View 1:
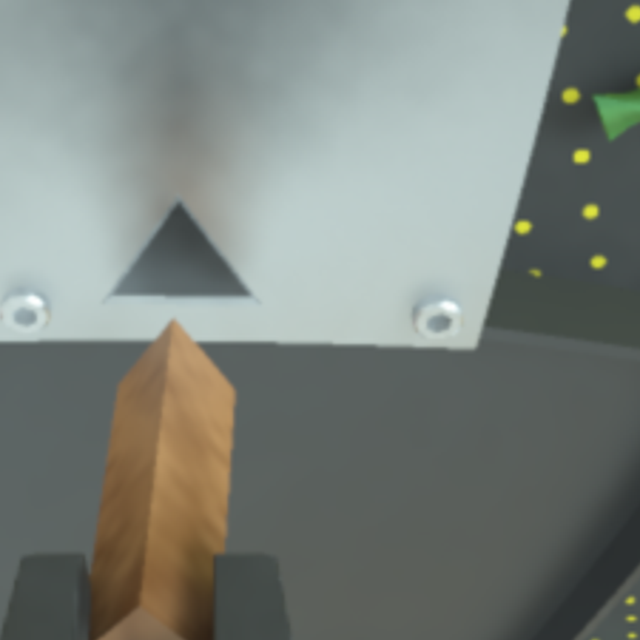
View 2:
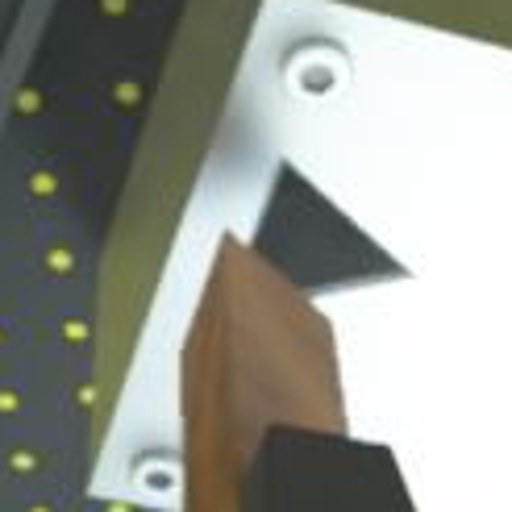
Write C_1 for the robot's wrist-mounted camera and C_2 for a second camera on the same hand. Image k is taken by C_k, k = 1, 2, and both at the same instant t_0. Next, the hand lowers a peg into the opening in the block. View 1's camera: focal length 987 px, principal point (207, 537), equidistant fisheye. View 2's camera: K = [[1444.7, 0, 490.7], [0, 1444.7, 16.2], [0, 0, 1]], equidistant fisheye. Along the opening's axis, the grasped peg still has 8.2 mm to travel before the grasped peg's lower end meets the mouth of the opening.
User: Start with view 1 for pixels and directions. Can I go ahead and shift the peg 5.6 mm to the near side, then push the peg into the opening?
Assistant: No. Tilt the peg's back end 3 deg right, pivoting on its leading end. Then make that move, and guide it straight in.
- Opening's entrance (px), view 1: (180, 270)
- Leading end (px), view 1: (175, 365)
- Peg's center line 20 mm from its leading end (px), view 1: (157, 531)
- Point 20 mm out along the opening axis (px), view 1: (172, 419)
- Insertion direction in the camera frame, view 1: [0.02, -0.84, 0.54]
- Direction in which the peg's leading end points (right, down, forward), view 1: [0.07, -0.85, 0.52]
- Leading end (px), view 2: (246, 300)
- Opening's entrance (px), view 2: (307, 252)
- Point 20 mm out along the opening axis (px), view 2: (328, 427)
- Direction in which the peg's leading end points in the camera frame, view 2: [-0.18, -0.44, 0.88]
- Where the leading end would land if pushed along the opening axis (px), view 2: (242, 234)
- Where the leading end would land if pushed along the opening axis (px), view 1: (178, 309)
